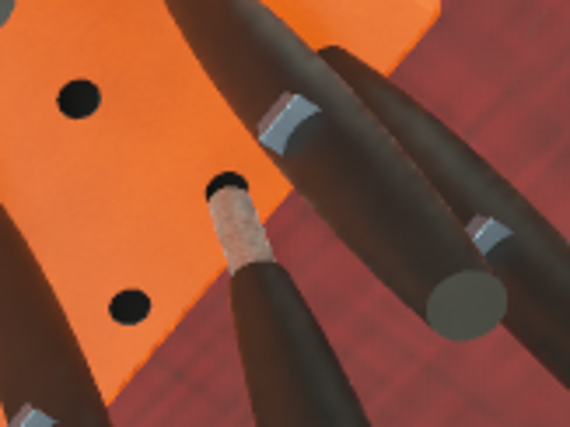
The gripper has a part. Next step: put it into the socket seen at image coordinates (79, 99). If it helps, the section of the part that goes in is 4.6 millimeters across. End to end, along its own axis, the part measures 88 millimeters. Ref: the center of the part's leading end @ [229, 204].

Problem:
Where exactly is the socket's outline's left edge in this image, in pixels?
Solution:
[57, 99]
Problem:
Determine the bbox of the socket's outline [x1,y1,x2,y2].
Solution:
[57, 79, 100, 118]
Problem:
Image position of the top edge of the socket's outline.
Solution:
[80, 79]
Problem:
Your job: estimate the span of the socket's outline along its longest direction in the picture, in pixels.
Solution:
43 px
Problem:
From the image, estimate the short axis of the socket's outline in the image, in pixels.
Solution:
38 px
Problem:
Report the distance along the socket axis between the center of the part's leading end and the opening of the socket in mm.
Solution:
25.6 mm
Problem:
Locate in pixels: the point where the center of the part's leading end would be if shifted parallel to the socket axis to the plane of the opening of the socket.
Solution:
[162, 104]
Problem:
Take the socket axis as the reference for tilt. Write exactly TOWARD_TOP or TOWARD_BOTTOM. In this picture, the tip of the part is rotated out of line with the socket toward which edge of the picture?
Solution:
TOWARD_TOP
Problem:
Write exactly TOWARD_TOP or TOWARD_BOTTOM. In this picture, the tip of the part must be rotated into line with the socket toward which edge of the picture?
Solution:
TOWARD_BOTTOM
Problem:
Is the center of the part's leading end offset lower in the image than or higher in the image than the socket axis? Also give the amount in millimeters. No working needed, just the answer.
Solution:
lower, 0.6 mm
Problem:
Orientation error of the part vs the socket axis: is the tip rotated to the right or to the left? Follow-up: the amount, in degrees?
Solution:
right, 6°
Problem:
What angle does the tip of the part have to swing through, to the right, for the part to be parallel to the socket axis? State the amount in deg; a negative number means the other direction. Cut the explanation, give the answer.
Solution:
-6
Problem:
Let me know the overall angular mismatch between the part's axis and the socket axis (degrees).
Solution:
8°
